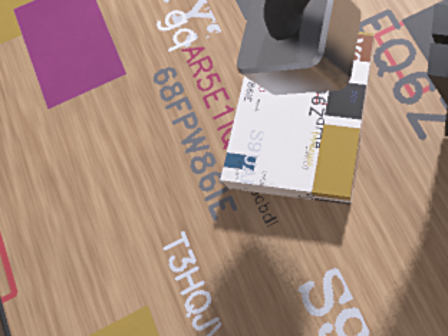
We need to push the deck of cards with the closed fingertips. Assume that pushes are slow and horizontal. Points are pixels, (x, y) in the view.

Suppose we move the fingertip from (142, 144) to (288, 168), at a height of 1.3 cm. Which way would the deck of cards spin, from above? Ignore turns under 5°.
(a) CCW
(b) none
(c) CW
a
